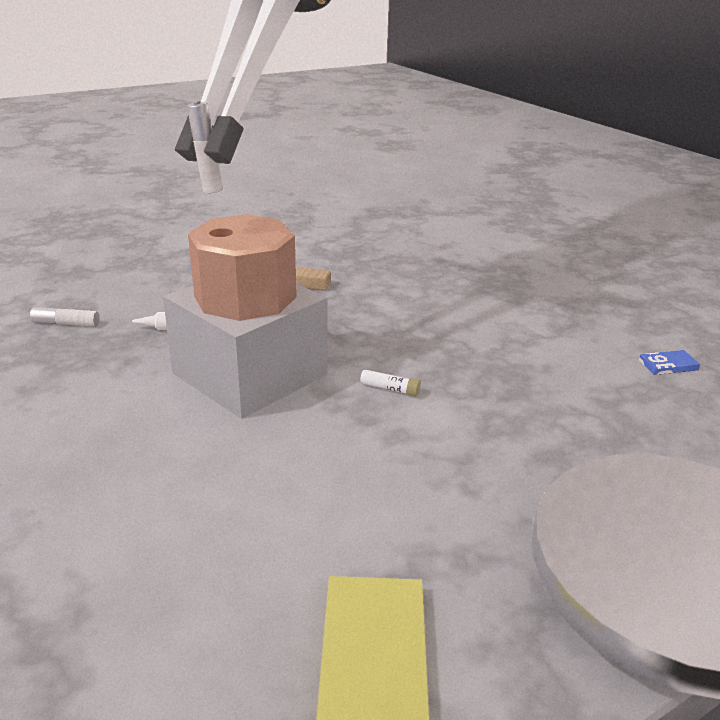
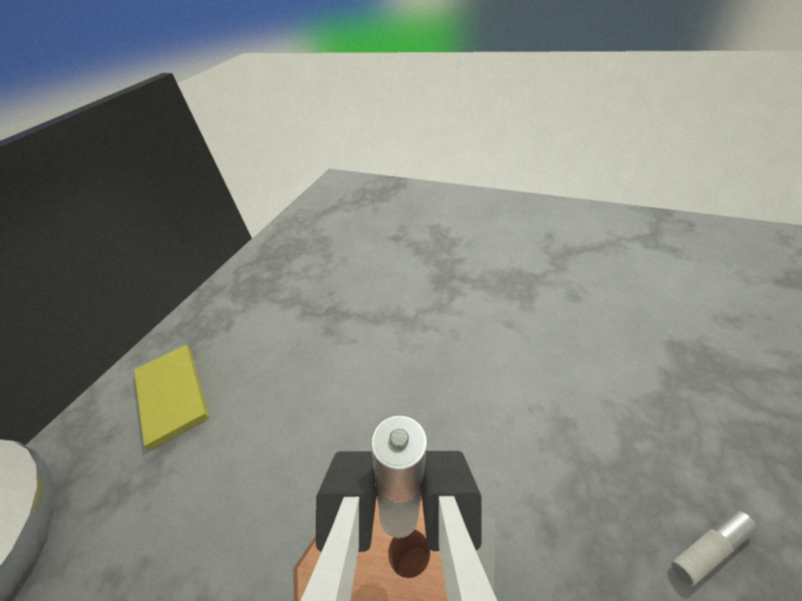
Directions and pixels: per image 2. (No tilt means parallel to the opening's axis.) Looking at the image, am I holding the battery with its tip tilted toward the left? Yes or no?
Yes
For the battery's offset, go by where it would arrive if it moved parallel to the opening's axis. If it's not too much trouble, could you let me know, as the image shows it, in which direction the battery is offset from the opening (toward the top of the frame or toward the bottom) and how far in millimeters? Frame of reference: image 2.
Toward the top of the frame, 3 mm
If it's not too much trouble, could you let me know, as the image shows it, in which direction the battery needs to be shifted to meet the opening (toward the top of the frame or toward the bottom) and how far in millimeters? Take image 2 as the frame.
Toward the bottom of the frame, 3 mm
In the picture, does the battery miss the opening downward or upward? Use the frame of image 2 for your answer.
It misses upward in the picture.
